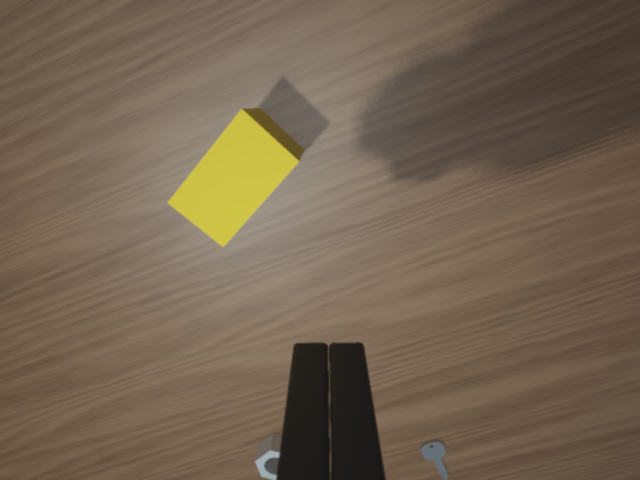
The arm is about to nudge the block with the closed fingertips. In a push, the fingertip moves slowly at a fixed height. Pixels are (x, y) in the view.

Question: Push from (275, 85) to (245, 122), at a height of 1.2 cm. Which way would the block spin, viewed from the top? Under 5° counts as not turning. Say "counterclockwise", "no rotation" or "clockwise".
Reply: counterclockwise
